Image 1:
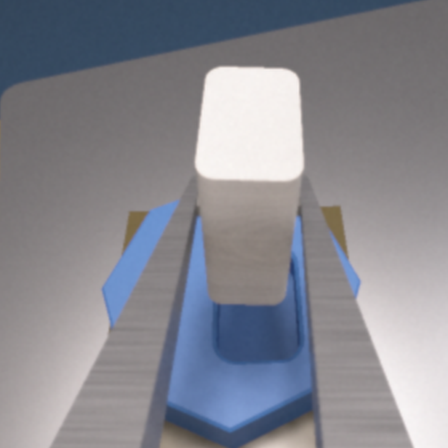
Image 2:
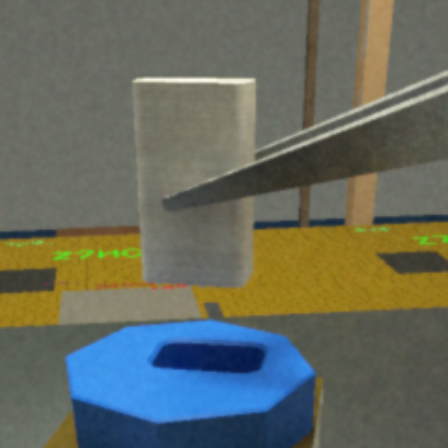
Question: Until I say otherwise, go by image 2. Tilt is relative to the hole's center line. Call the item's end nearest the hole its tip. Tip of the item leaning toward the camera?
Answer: Yes
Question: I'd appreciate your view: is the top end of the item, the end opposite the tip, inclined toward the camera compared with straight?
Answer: No
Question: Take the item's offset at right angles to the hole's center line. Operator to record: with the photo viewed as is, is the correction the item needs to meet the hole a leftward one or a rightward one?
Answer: Rightward
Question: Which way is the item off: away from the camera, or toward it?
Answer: toward
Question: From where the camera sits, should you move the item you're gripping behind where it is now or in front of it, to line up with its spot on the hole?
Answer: Behind
